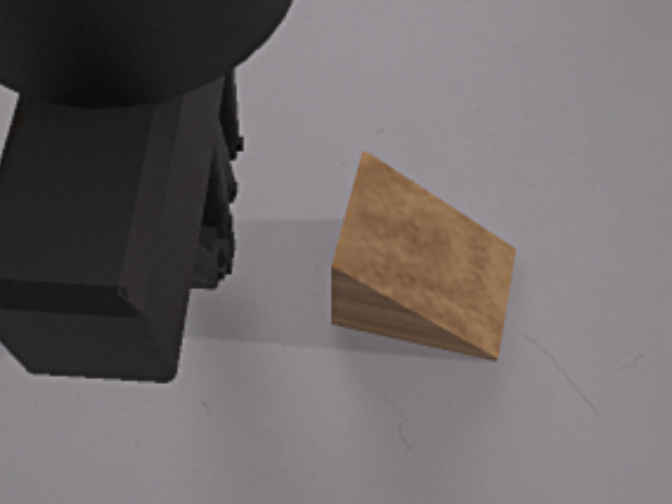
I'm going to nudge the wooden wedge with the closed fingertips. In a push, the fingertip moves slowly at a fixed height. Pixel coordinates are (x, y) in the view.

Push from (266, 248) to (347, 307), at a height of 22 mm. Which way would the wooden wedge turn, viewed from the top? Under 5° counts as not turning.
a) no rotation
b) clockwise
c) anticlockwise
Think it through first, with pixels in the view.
In the view, it goes mostly right.
The center of mass is at (405, 263). Projected to the push's height, it's at (406, 253).
The push's line passes below the center of mass.
Pushing right, below the center of mass, turns it counterclockwise.
Answer: c
